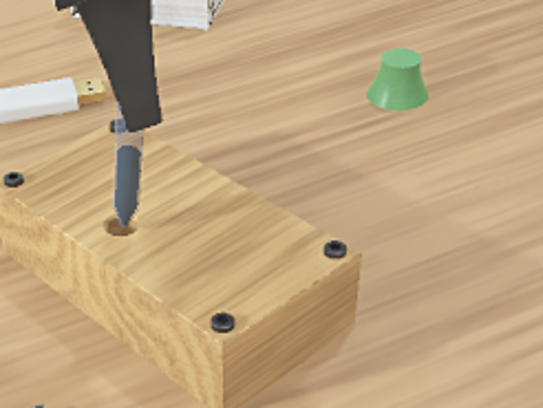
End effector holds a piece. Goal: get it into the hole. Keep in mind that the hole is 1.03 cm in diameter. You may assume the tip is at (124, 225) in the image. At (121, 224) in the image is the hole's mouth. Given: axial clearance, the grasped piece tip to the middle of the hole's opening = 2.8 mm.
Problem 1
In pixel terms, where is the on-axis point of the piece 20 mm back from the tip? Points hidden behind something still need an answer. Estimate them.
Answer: (127, 174)
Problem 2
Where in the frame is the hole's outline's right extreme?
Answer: (138, 223)
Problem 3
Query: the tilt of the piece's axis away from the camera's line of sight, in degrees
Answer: 48
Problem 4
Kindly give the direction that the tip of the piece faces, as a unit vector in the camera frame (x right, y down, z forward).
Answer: [-0.02, 0.68, 0.74]
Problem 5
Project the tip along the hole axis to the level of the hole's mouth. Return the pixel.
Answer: (125, 232)
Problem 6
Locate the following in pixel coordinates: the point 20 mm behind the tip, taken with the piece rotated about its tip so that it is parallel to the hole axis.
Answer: (120, 170)
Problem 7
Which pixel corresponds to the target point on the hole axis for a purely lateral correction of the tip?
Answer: (121, 217)
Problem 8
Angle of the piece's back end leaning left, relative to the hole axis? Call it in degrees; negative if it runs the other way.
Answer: -6
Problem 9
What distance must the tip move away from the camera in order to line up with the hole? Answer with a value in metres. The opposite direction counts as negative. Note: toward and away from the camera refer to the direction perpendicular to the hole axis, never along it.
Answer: 0.004
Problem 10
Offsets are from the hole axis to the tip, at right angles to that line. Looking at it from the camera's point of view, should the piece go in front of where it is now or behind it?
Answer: behind
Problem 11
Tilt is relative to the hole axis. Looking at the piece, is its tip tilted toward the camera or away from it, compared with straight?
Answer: away
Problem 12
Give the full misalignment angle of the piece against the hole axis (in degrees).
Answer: 8
